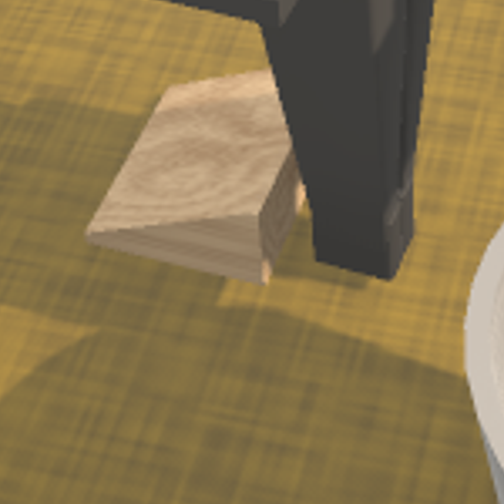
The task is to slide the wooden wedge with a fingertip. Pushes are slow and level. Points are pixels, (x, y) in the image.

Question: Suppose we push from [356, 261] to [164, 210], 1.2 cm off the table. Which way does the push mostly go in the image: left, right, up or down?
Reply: left

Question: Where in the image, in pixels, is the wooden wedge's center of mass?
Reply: [233, 166]

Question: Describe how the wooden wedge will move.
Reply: It slides, and turns clockwise by about 50° (seen from above).
